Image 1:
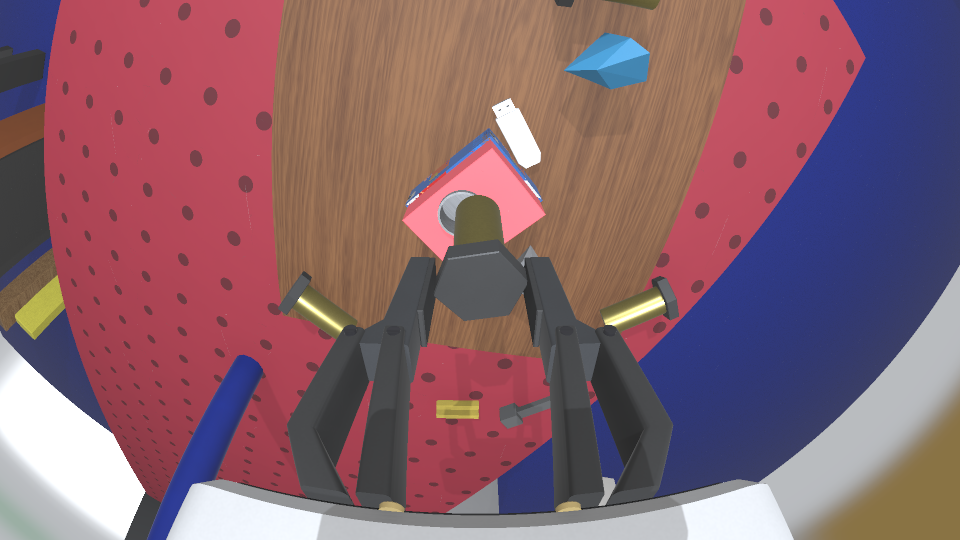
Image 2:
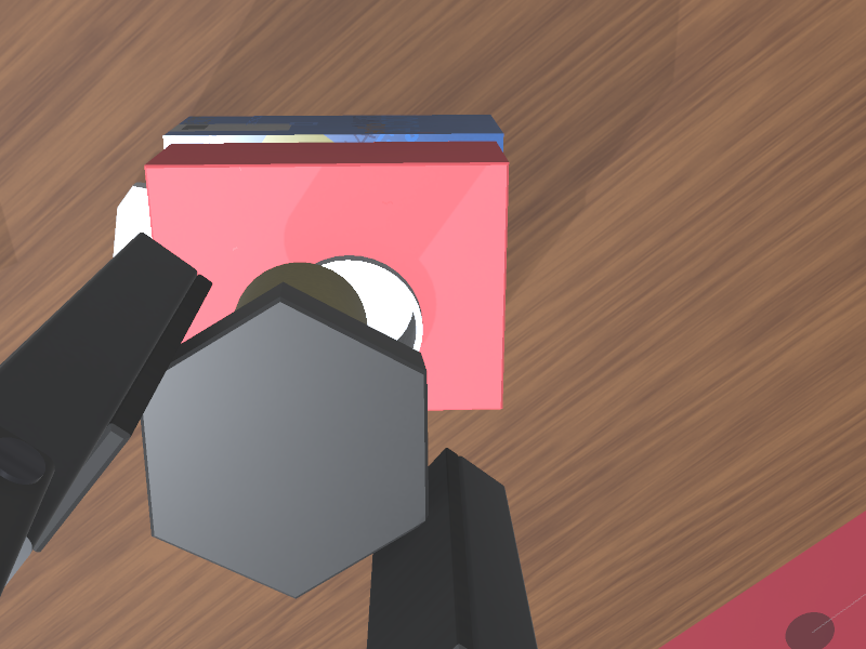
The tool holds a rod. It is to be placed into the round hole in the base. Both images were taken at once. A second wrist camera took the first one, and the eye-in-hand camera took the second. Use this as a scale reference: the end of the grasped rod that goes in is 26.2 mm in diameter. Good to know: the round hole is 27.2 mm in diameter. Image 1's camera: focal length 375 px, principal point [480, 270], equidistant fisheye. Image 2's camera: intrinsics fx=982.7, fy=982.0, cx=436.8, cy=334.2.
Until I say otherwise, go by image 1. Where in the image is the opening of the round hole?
[462, 215]
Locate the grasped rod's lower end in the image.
[477, 215]
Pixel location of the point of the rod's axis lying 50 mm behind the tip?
[479, 267]
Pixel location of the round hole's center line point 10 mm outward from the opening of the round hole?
[461, 222]
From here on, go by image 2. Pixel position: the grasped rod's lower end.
[300, 327]
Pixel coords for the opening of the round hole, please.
[350, 330]
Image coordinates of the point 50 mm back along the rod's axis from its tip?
[292, 414]
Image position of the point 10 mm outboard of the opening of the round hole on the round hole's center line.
[348, 348]
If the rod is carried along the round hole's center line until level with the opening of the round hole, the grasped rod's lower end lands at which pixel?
[303, 315]
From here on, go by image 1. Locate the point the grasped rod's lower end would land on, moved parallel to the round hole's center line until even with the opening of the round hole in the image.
[477, 210]
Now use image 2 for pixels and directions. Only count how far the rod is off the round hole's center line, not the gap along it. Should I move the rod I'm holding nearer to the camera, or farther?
I should move it farther.
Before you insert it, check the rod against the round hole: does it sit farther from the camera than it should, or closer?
Closer
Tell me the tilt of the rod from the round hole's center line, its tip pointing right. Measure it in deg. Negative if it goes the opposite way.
-3
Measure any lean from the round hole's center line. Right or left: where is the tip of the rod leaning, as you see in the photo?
left
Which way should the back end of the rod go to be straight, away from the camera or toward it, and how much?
Away from the camera, 6 degrees.
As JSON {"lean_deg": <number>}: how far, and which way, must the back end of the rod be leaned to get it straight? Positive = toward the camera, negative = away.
{"lean_deg": -6}
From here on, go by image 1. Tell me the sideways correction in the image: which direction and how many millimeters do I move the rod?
Left, 9.3 mm
